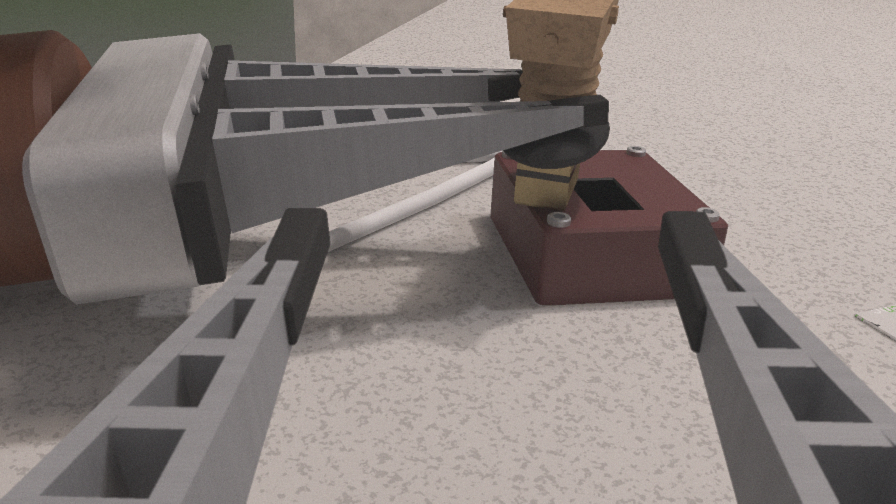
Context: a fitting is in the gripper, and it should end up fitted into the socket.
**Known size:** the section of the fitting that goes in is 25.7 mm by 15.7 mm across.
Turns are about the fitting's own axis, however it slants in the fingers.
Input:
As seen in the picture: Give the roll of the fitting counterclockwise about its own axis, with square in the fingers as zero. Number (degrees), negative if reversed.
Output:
-27

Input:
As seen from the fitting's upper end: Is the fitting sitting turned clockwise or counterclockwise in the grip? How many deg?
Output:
clockwise, 27 degrees

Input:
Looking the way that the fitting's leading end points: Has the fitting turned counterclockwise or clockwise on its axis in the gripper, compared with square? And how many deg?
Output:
clockwise, 27 degrees

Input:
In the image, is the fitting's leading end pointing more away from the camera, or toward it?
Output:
away
